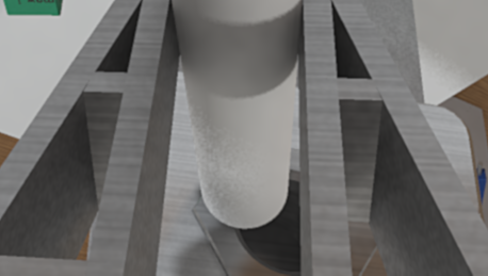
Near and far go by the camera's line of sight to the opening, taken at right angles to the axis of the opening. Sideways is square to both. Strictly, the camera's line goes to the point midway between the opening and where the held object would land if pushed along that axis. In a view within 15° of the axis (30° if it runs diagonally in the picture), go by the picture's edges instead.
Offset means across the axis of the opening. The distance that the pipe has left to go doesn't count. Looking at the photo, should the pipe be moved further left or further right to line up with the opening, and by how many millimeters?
Further right, 11 mm
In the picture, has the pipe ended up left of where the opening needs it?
Yes
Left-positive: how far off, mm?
11 mm
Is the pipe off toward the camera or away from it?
away
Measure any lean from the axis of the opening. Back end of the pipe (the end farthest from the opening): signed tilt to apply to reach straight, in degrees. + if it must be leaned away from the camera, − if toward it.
14°
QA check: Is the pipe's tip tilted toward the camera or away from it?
The tip is tilted 14° away from the camera.
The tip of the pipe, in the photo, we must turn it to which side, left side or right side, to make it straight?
left
